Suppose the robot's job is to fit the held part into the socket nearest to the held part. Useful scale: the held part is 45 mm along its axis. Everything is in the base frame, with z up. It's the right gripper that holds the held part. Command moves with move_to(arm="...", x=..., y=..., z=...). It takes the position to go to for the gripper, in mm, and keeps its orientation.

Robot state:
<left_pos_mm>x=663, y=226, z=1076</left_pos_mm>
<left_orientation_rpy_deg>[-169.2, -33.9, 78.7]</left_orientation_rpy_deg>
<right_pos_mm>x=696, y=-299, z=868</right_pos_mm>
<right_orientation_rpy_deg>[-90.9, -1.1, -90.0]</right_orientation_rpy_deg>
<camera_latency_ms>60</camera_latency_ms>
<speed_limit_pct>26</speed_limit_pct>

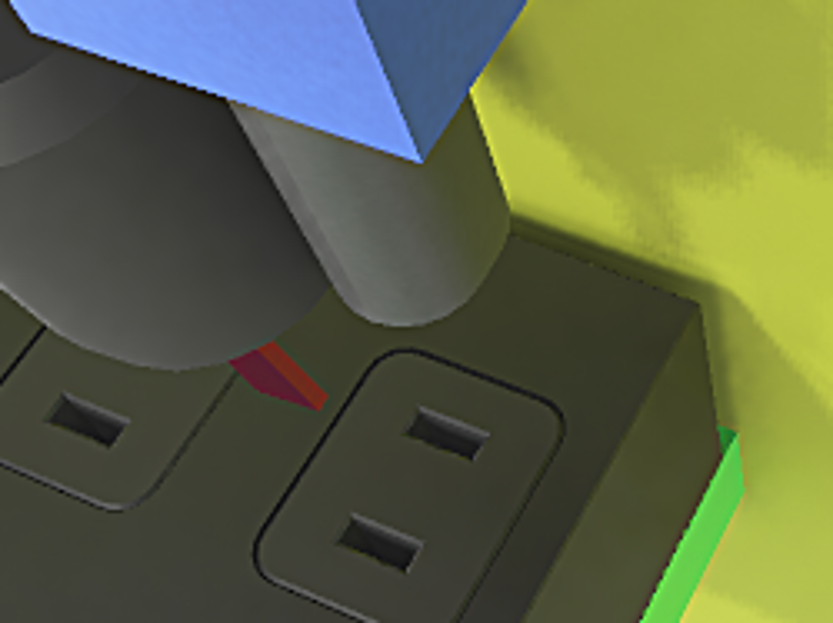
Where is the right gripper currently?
x=696, y=-299, z=868
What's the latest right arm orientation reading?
[-90.9, -1.1, -90.0]
